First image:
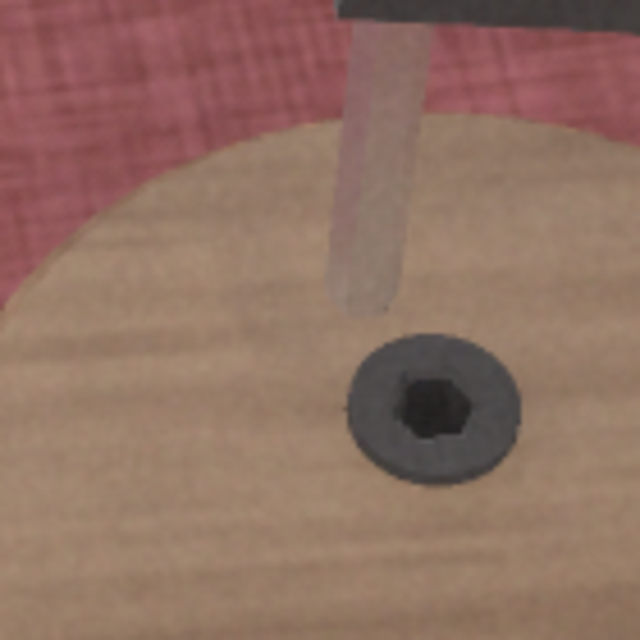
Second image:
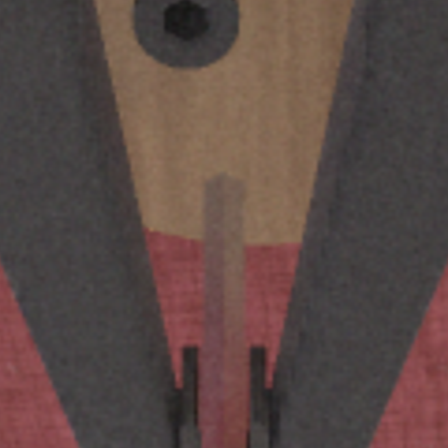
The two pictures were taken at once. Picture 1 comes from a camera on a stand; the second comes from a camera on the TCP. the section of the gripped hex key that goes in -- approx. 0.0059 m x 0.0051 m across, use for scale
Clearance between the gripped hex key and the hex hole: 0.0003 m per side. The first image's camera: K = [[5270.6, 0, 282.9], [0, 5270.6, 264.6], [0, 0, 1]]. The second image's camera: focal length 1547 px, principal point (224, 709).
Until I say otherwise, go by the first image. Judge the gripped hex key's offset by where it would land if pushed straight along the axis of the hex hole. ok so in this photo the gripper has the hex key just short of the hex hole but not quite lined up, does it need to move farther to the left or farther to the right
farther to the right

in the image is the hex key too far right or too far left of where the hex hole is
too far left

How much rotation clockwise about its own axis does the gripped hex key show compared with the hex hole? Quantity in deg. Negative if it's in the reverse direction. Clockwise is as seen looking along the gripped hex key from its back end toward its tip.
2

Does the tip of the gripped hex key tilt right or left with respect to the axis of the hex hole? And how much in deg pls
0°

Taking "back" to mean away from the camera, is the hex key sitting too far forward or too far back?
too far forward

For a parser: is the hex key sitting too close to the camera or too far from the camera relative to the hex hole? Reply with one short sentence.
It is too close to the camera.

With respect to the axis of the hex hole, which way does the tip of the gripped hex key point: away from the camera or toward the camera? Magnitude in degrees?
0°
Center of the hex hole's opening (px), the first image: (434, 403)
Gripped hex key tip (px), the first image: (361, 292)
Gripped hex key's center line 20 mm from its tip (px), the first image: (380, 130)
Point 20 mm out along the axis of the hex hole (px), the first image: (456, 254)
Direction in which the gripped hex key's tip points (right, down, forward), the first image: [-0.06, 0.60, 0.80]
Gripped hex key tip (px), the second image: (224, 188)
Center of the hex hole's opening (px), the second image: (186, 23)
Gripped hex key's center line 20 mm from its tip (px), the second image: (224, 301)
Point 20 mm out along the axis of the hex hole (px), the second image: (184, 125)
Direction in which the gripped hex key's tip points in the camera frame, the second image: [0.00, -0.86, 0.51]
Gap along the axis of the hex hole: 22 mm
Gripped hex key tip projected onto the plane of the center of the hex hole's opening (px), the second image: (224, 76)
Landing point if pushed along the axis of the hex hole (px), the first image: (341, 457)
